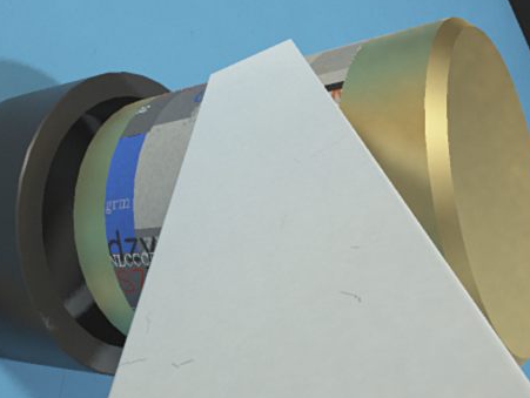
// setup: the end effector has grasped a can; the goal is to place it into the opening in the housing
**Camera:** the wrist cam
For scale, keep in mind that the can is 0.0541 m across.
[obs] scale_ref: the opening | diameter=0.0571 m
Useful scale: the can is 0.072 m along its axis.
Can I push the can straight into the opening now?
Yes. It's lined up and straight, so push it straight in.
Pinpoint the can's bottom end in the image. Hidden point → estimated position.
(163, 219)
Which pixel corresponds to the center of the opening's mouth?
(142, 217)
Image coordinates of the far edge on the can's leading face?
(230, 215)
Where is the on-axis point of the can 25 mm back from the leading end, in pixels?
(255, 210)
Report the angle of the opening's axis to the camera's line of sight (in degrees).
47
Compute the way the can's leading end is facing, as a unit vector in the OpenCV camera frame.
[-0.77, 0.17, 0.61]
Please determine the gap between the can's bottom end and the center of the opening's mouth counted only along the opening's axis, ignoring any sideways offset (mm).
6.8
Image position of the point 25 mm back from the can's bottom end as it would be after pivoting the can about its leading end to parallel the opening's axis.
(257, 214)
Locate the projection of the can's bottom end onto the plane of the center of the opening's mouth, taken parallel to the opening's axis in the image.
(141, 220)
